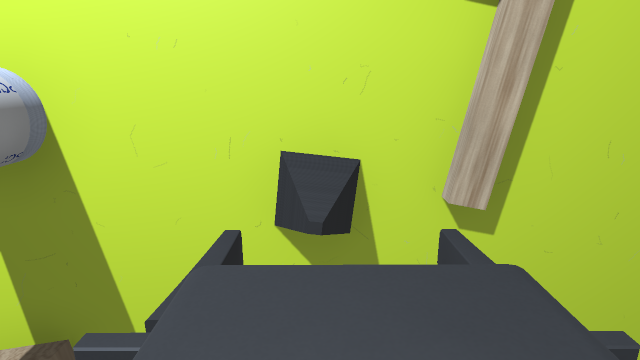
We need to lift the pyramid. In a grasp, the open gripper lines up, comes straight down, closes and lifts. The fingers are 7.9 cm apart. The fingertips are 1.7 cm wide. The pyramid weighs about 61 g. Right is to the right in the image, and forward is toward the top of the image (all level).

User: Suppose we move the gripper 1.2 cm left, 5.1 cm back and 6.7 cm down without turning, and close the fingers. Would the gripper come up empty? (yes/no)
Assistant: yes

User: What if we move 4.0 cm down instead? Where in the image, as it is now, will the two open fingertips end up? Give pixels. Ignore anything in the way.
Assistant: (258, 213) and (414, 213)

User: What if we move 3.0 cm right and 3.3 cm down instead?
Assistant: (316, 219) and (479, 218)

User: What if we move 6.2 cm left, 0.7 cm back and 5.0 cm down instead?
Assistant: (146, 218) and (293, 218)

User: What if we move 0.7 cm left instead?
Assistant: (225, 248) and (421, 247)

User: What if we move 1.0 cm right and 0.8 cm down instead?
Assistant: (270, 240) and (457, 239)

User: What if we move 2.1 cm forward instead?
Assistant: (239, 200) and (443, 199)

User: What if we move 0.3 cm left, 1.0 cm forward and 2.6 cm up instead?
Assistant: (215, 255) and (454, 254)

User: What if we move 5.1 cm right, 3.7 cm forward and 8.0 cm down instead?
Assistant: (354, 129) and (490, 129)
